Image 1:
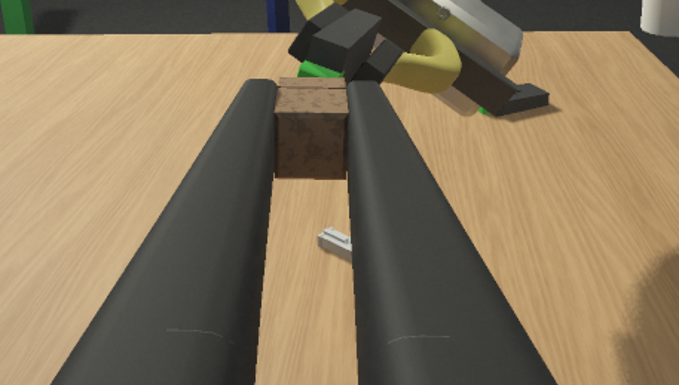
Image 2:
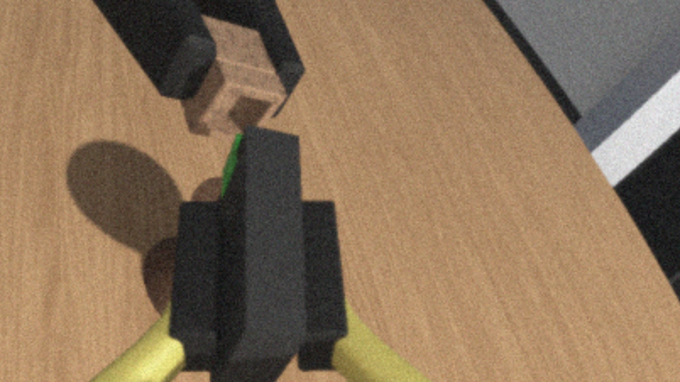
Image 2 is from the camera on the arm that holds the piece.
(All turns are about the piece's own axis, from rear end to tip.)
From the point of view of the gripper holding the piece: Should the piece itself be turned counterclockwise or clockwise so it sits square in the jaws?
counterclockwise
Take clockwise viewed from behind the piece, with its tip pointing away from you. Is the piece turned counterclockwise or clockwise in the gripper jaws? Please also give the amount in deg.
clockwise, 17°
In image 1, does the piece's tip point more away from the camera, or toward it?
toward
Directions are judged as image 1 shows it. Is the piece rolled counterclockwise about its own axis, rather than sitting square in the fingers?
yes
